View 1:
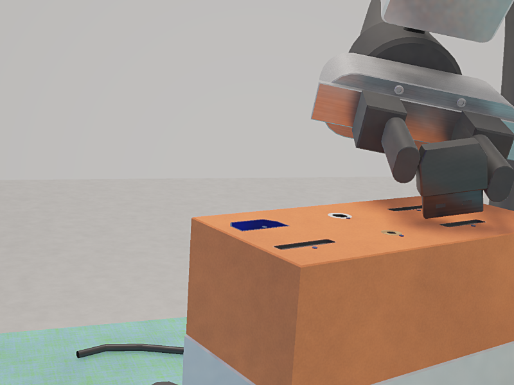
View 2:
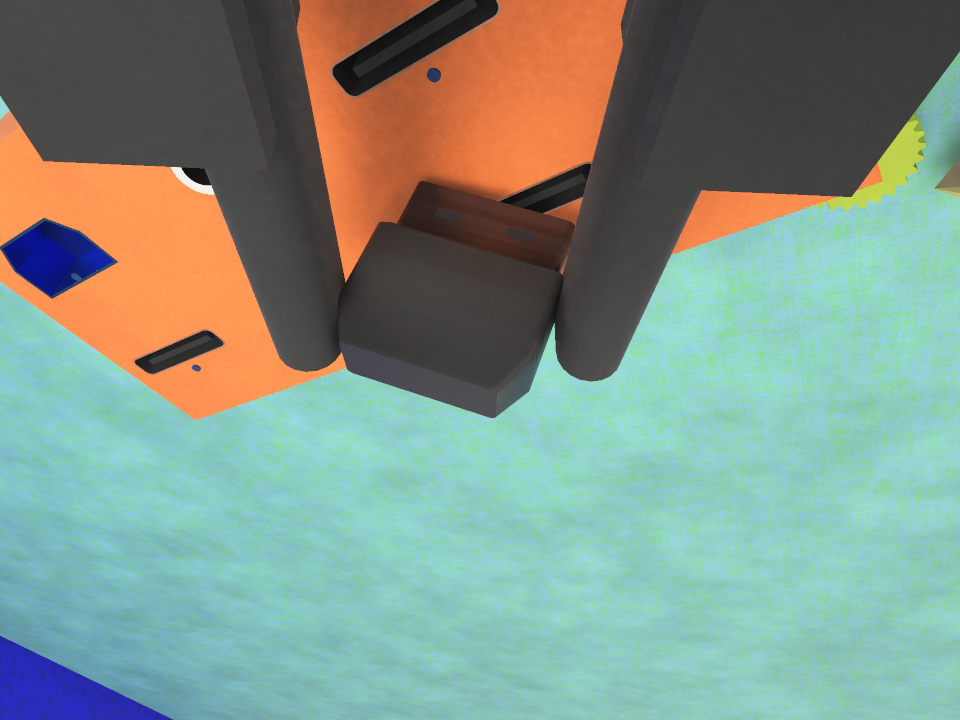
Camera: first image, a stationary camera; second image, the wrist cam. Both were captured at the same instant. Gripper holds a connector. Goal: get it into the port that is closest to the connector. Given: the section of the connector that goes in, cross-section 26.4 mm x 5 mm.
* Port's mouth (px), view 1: (463, 223)
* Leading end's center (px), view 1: (452, 213)
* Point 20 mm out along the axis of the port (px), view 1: (468, 179)
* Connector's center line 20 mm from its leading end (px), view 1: (451, 171)
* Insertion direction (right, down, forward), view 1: [-0.06, 0.98, 0.19]
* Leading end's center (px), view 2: (495, 210)
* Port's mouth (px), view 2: (526, 204)
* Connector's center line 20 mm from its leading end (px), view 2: (451, 308)
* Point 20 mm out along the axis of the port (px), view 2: (513, 290)
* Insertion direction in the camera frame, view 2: [0.14, -0.76, 0.63]
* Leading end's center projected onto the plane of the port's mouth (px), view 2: (498, 194)
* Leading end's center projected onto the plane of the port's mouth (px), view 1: (451, 221)
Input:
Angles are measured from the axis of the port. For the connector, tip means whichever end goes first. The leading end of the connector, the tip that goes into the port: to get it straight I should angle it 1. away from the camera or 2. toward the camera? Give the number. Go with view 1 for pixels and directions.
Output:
2
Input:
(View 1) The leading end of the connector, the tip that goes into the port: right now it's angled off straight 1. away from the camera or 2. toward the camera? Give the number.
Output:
1
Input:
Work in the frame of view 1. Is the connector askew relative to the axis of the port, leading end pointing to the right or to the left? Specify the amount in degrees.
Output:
8° right
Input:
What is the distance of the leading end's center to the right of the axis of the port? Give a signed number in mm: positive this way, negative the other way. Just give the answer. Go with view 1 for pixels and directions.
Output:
-4.8
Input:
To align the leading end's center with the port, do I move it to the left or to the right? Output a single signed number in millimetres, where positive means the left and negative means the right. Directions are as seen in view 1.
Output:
-4.8
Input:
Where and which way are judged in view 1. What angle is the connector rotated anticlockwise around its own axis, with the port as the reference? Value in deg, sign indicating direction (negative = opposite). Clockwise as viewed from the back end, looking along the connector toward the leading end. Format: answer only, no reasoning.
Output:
-36
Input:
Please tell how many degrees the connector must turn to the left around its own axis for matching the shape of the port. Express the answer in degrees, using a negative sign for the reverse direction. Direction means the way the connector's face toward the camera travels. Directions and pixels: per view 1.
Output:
-36
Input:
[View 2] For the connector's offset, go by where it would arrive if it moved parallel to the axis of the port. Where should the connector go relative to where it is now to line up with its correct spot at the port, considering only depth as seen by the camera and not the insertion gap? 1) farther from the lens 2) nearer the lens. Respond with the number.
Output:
1
